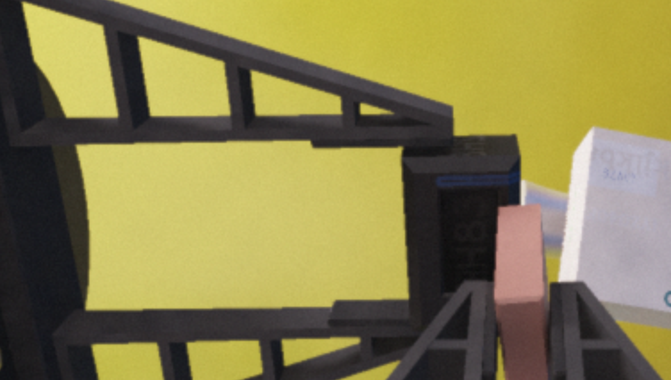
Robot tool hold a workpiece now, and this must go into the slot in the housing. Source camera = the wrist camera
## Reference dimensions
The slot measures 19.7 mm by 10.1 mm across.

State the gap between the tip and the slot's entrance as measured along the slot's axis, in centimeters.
0.27 cm
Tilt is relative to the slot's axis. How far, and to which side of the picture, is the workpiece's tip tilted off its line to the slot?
4° to the right
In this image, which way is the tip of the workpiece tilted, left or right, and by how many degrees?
Right, 4 degrees
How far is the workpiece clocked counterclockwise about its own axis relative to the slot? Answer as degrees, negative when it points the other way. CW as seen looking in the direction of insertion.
+6
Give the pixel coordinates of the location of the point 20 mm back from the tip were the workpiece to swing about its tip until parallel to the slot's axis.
(531, 292)
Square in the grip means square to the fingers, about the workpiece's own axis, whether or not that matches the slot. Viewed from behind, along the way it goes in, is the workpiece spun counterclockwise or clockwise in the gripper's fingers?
counterclockwise
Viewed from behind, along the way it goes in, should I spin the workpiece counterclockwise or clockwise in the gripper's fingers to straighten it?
clockwise
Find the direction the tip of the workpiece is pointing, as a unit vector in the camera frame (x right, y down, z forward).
[0.01, -0.50, 0.87]
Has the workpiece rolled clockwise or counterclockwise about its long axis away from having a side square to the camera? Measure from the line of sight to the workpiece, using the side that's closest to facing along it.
Counterclockwise
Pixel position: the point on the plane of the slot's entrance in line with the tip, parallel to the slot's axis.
(523, 241)
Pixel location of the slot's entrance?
(470, 243)
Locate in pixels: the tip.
(524, 246)
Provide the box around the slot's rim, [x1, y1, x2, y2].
[440, 191, 499, 294]
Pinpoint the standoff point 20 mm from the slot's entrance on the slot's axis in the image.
(471, 288)
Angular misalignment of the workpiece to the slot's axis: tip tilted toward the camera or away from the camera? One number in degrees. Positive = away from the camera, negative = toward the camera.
-5
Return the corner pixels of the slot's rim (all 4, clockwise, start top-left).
(440, 192), (497, 191), (499, 292), (444, 294)
